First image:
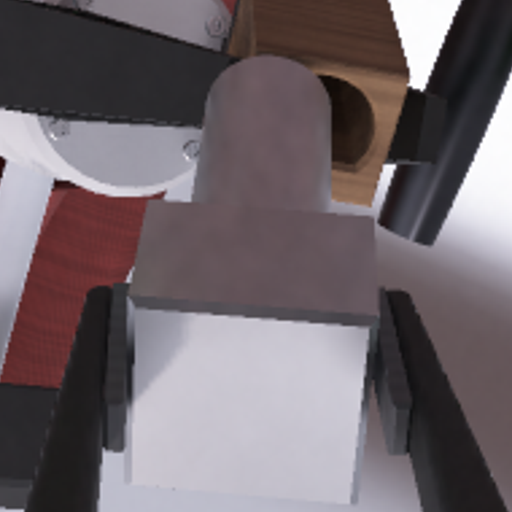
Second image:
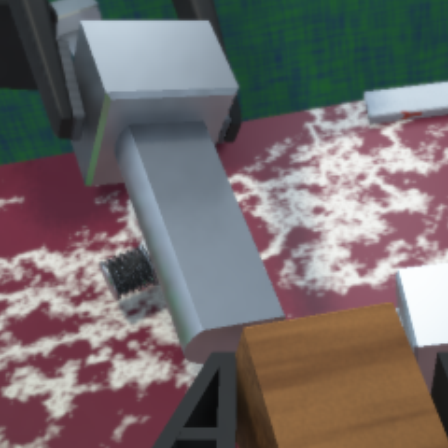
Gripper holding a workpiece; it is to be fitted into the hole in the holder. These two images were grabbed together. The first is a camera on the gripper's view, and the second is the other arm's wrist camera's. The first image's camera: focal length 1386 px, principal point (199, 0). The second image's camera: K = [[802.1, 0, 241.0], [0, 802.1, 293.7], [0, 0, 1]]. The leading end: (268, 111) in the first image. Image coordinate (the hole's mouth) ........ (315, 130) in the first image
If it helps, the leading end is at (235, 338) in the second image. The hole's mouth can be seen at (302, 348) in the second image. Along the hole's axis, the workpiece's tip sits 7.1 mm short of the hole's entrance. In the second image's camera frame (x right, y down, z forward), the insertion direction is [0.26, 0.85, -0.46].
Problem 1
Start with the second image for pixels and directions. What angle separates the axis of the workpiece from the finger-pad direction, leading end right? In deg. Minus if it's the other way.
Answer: 5
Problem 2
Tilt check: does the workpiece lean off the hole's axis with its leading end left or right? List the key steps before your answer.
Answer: Leading end at (235, 338)
50 mm back along its center line: (157, 133)
If it were straight, that would be at (175, 132)
The difference has a component of 17.1 px left
At about 4.71 px/mm, that's 17.1 / 4.71 = 3.6 mm
Its tail end leans asin(3.6 / 50) = 4° that way, so its leading end points right
So: right
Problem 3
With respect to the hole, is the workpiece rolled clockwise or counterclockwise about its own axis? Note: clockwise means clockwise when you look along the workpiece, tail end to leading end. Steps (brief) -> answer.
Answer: Across its leading end, its midline runs from (185, 347) to (282, 329)
Matched to the hole, that would run from (184, 351) to (285, 325)
So it's rolled about 10° counterclockwise
So: counterclockwise
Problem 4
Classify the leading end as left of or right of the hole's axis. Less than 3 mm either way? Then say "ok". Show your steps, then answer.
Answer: Leading end at (235, 338), hole at (302, 348)
Gap along the axis ≈ 7.1 mm
Pushed straight in, it lands at (245, 372)
Its miss has a component of 61.7 px left
Scale that way ≈ 5.59 px/mm
Offset = 61.7 / 5.59 = 11.0 mm
So: left
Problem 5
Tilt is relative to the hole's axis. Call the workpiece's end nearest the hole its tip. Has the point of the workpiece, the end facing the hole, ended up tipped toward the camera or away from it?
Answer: Away from it
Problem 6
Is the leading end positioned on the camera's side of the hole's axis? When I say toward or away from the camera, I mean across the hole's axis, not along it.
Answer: no
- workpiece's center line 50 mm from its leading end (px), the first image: (253, 305)
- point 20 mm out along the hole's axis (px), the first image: (325, 197)
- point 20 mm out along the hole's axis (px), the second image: (271, 255)
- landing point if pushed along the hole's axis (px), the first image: (266, 89)
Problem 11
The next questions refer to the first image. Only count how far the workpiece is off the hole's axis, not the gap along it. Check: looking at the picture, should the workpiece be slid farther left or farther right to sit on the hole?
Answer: Farther right
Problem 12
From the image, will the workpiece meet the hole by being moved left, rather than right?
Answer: No
